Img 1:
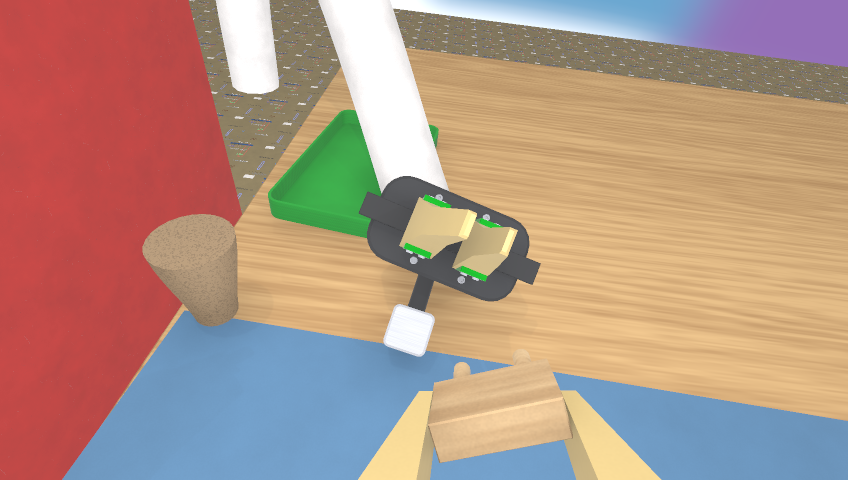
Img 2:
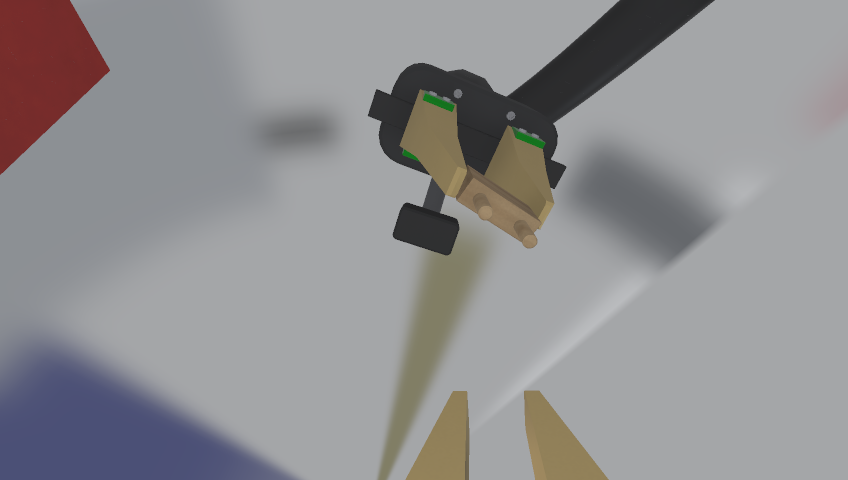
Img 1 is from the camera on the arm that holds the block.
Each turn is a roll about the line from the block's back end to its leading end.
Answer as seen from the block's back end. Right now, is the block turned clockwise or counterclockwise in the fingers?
Counterclockwise
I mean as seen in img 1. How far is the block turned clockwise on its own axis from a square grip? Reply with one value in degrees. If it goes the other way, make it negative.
-12
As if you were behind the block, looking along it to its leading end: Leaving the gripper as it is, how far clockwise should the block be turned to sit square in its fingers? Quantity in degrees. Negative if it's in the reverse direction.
+12
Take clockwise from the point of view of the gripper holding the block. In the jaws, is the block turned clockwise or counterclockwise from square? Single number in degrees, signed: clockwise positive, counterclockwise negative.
-12
